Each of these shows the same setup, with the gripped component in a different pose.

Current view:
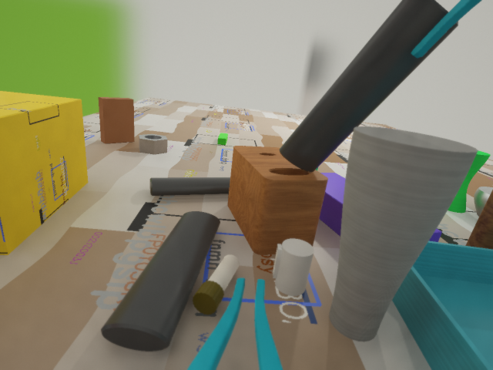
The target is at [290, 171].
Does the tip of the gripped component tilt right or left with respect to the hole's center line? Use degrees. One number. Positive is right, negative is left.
-28

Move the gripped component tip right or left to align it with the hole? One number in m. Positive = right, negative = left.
-0.0029

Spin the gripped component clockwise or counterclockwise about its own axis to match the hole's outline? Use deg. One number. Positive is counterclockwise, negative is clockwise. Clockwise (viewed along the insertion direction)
20

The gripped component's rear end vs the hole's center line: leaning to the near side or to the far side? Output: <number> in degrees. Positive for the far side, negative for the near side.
-17

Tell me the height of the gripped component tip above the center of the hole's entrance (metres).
0.0067

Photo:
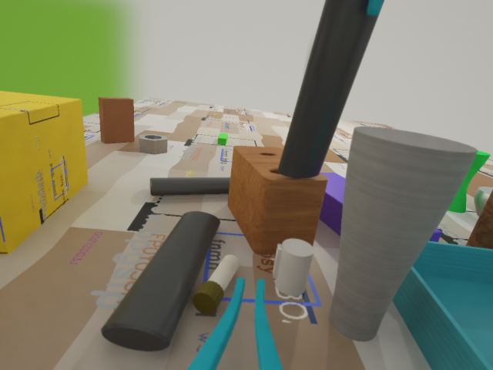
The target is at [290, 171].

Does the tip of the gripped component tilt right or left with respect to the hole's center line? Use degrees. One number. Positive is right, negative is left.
-6

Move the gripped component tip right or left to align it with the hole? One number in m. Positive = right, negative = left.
-0.0060

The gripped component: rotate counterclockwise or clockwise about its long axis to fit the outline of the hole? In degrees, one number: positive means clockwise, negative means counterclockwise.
-1

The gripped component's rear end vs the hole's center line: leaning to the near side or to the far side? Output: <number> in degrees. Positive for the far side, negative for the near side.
-12

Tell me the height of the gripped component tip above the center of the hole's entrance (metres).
0.0029

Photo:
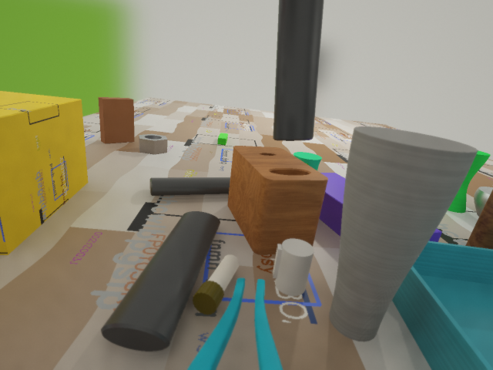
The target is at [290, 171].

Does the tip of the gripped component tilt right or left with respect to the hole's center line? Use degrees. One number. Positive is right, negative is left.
6

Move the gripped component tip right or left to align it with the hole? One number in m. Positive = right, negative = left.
0.0016

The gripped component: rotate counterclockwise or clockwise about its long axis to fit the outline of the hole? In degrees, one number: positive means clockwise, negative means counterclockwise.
3

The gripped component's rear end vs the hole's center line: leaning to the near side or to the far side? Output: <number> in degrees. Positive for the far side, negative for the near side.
5

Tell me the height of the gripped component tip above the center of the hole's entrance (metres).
0.0231

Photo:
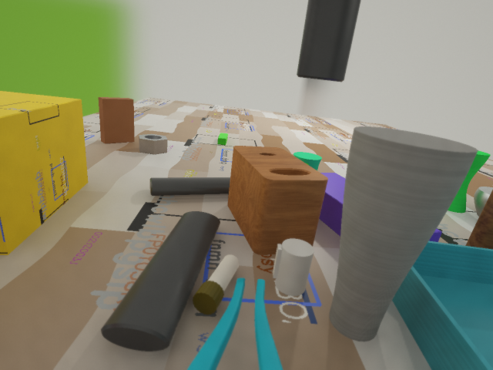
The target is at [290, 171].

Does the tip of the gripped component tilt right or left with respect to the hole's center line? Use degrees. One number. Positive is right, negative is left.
1

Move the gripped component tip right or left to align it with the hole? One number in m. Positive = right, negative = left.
-0.0086

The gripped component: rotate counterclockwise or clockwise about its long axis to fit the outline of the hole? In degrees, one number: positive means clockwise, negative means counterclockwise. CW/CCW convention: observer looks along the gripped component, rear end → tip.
0

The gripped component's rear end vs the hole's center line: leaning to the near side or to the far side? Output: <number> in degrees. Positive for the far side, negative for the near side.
0

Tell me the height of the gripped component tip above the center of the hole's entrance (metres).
0.0651
